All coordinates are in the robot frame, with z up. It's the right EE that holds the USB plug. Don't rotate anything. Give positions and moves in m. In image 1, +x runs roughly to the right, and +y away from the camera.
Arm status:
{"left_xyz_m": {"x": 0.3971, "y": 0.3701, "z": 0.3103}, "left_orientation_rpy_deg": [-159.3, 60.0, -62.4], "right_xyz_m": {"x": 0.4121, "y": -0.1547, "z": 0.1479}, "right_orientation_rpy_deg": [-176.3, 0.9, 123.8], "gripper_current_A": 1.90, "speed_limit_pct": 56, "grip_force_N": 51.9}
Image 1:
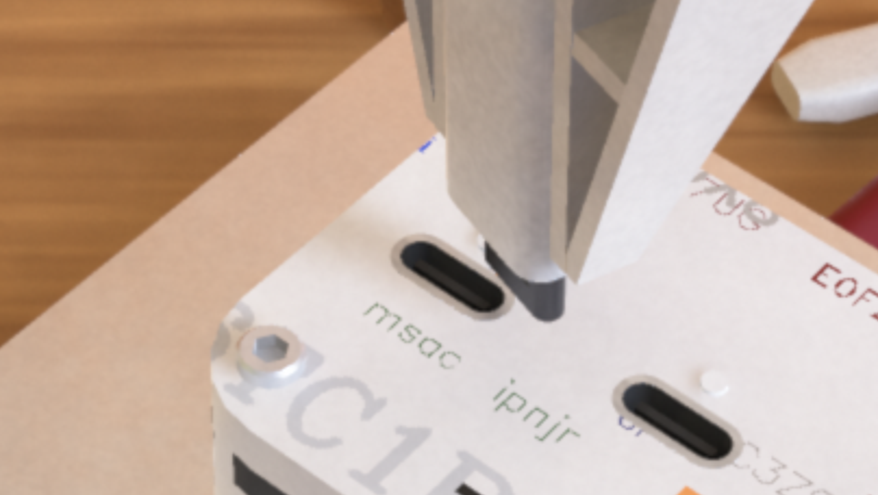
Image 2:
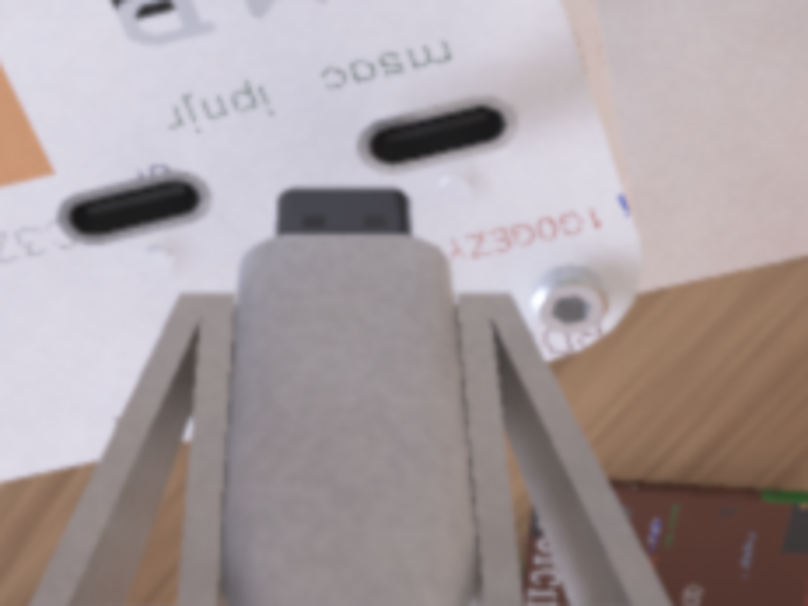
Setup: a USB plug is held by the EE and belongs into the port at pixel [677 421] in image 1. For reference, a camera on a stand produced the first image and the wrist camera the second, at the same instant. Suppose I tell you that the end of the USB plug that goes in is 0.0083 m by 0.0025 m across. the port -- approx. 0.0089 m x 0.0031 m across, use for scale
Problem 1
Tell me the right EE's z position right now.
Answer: 0.1479

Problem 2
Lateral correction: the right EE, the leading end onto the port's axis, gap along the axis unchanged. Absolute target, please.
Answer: {"x": 0.4230, "y": -0.1636, "z": 0.1479}

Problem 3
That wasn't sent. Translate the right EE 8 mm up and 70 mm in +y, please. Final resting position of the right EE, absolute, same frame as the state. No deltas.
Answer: {"x": 0.4121, "y": -0.0847, "z": 0.1559}
